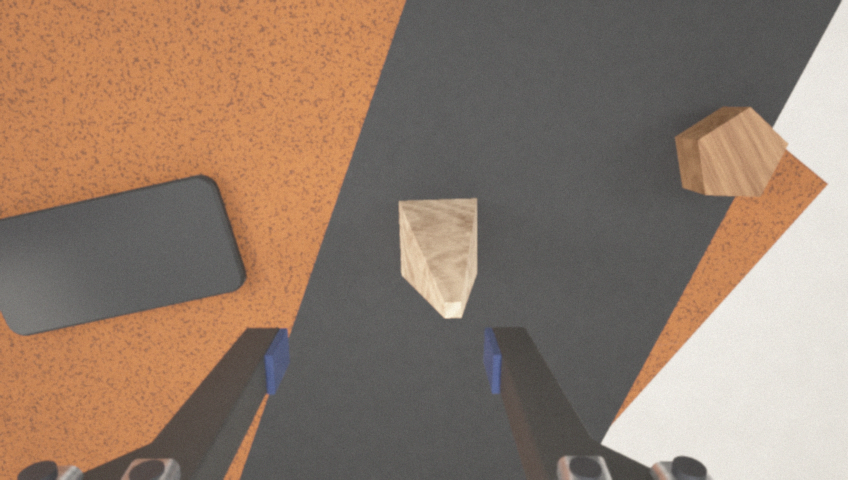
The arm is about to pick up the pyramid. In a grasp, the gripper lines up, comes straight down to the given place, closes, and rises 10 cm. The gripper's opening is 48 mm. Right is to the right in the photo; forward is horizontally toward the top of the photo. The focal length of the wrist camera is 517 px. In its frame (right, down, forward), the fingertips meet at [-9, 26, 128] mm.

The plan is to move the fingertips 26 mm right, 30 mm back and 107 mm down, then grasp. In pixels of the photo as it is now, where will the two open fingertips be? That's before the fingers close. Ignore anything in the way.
[402, 298] and [506, 298]

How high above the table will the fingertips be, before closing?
88 mm

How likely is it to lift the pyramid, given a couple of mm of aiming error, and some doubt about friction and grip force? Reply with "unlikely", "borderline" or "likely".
likely
